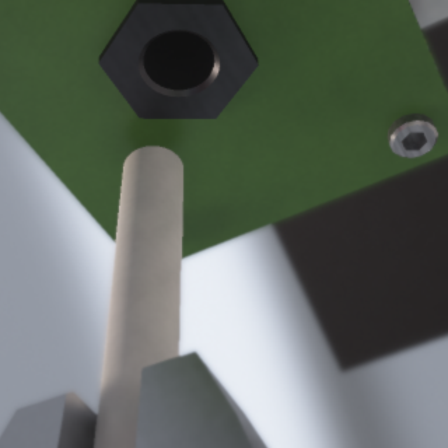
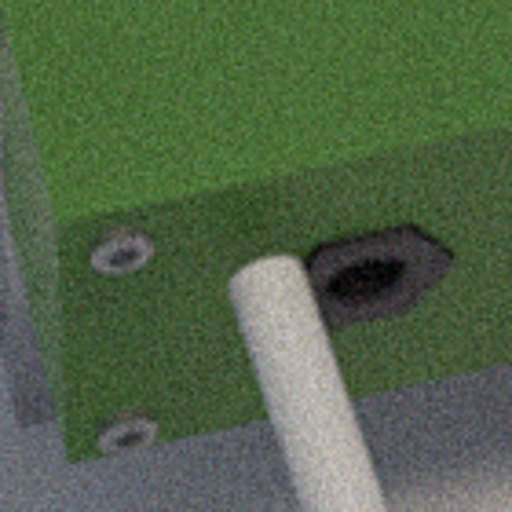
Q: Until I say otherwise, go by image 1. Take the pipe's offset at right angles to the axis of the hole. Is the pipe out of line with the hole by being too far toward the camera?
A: No
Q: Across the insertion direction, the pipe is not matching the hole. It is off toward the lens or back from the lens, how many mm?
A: Back from the lens, 13.0 mm.
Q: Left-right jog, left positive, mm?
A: -2.9 mm
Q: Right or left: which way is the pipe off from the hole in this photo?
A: It's off to the left.
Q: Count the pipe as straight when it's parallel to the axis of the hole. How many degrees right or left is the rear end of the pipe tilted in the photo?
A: 2° left.
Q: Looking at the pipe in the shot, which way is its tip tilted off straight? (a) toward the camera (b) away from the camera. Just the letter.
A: b
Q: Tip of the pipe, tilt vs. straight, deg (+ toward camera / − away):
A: -2°
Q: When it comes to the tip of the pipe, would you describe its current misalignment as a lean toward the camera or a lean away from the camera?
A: Away
